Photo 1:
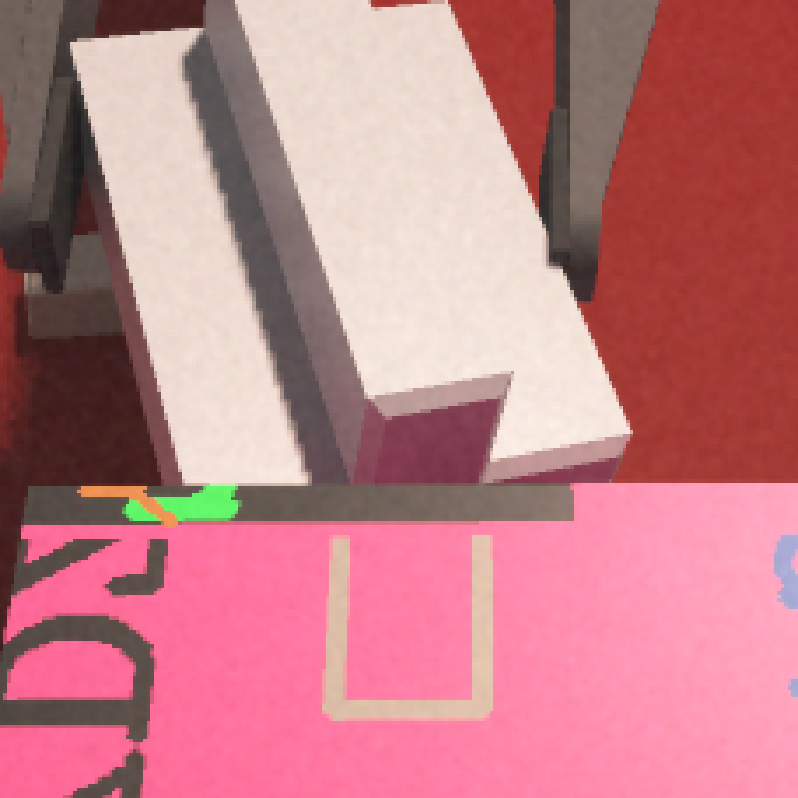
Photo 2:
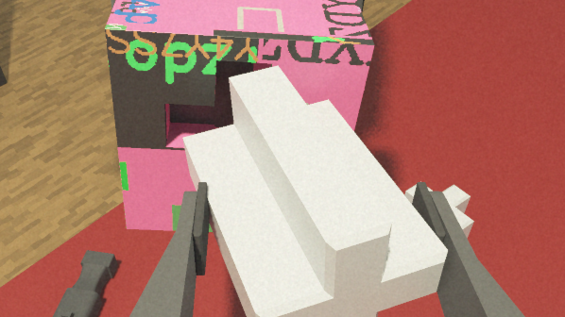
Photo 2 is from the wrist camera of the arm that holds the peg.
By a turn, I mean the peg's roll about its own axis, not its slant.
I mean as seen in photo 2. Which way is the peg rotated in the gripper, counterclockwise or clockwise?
Counterclockwise

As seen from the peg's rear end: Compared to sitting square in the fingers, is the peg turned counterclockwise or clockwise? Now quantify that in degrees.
Counterclockwise, 4°

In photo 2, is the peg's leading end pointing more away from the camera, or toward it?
Away

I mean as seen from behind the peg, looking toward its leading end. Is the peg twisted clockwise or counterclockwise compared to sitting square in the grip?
Counterclockwise
